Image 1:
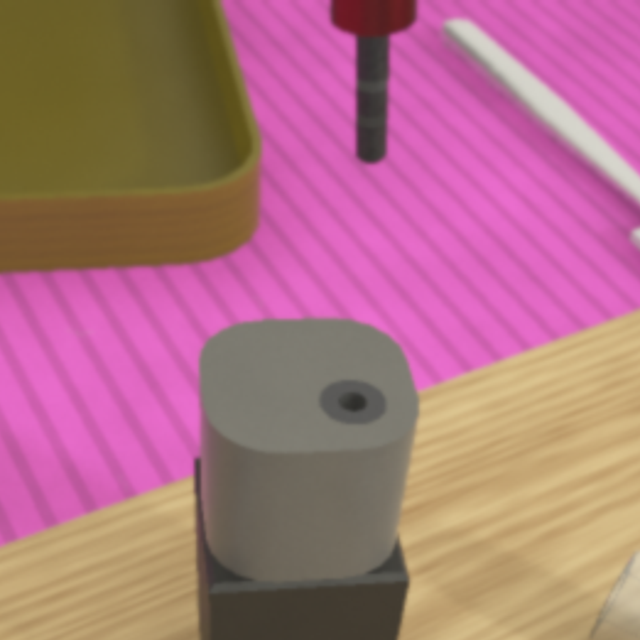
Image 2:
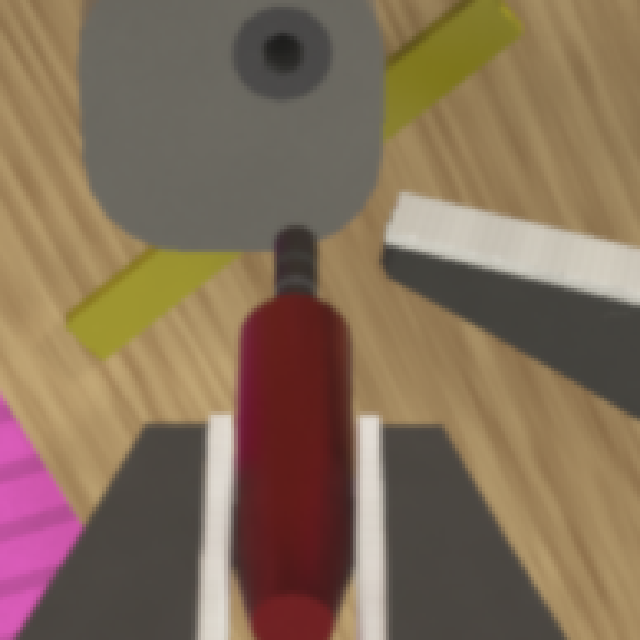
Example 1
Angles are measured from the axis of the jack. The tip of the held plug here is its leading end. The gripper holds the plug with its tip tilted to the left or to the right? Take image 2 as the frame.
The tip is tilted to the right.
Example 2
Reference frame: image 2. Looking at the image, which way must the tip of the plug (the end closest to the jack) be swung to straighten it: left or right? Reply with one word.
left
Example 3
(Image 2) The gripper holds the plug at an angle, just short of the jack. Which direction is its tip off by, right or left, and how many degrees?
Right, 3 degrees
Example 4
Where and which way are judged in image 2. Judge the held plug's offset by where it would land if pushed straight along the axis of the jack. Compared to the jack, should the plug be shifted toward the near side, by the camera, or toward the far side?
Toward the near side, 1.2 mm.
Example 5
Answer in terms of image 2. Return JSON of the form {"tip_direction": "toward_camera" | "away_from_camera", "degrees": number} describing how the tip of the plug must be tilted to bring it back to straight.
{"tip_direction": "away_from_camera", "degrees": 5}
